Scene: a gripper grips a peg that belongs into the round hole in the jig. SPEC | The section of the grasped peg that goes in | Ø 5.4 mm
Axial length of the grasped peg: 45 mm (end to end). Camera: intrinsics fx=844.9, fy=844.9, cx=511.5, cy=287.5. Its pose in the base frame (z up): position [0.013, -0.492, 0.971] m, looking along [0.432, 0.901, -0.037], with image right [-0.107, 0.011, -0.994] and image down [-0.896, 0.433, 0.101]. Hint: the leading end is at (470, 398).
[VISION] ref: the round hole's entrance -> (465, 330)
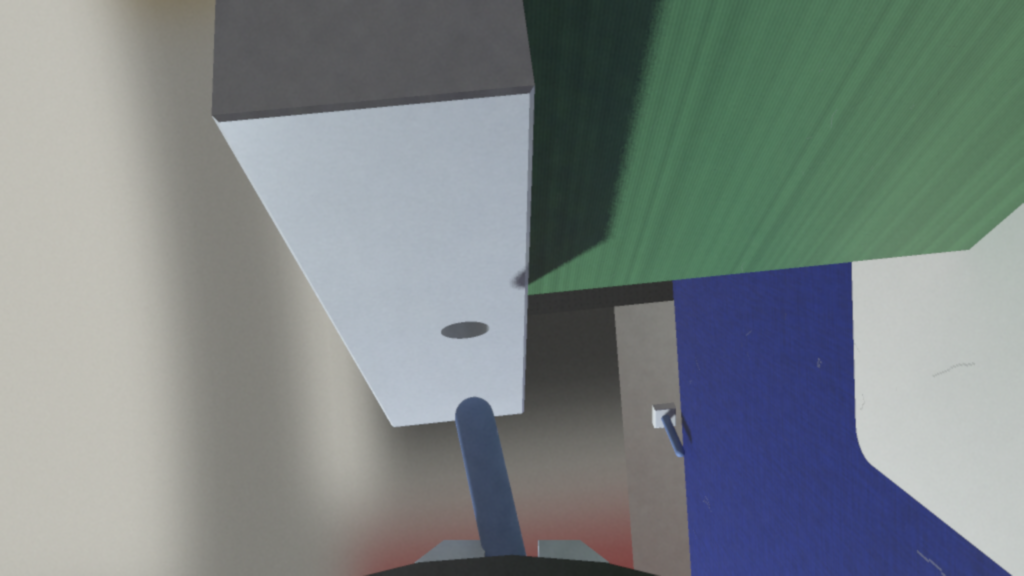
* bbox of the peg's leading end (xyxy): [461, 395, 479, 402]
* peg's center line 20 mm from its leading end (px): (501, 540)
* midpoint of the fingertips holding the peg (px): (512, 562)
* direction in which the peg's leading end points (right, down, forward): [-0.22, -0.86, 0.47]
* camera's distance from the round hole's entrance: 12.6 cm
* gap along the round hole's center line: 11.3 mm
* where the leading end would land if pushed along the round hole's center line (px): (463, 323)
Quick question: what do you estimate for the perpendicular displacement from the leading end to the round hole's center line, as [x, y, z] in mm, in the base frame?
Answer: [0.2, 2.9, -0.1]
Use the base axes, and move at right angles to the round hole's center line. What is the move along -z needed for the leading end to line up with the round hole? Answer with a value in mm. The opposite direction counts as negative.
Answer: 0.1
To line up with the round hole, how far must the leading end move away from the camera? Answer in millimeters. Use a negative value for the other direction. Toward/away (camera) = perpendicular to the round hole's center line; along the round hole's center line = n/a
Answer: 2.9
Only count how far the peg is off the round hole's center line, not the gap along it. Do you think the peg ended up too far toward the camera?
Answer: Yes
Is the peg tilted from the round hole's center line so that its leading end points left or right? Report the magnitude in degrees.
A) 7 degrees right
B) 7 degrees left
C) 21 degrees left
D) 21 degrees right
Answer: B
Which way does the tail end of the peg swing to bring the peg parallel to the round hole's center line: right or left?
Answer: left
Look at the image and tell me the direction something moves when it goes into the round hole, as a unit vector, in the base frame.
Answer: [1.00, -0.05, 0.00]
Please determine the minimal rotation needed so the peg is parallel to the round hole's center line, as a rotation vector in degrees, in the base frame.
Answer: [0, 7, -6]
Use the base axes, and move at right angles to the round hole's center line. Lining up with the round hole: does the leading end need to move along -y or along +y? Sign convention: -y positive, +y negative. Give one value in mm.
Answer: -2.9
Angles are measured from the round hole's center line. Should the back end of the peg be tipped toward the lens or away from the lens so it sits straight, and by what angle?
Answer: Away from the lens, 6°
